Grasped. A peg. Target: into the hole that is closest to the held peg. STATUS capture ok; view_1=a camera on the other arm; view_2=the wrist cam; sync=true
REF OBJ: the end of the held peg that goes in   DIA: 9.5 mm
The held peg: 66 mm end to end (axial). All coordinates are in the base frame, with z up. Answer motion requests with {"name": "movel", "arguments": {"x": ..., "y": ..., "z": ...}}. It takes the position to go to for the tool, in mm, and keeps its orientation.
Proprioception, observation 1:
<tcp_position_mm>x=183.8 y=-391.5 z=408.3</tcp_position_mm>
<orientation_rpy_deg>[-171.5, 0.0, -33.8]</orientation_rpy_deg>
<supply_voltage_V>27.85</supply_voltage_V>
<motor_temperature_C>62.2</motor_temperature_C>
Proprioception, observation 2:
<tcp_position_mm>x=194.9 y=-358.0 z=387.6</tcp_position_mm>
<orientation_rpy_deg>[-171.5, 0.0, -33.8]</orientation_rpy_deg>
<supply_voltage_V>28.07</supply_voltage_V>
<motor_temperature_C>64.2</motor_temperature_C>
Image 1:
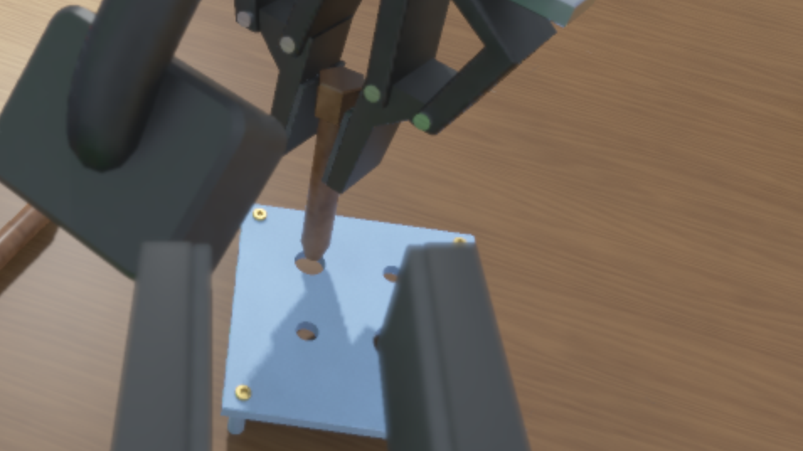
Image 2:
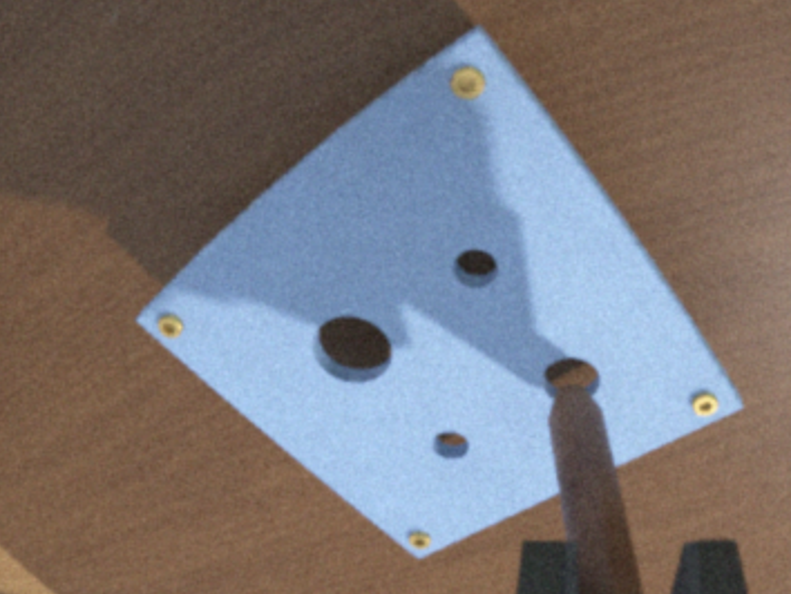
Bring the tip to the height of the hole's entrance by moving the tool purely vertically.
{"name": "movel", "arguments": {"x": 194.9, "y": -358.0, "z": 384.6}}
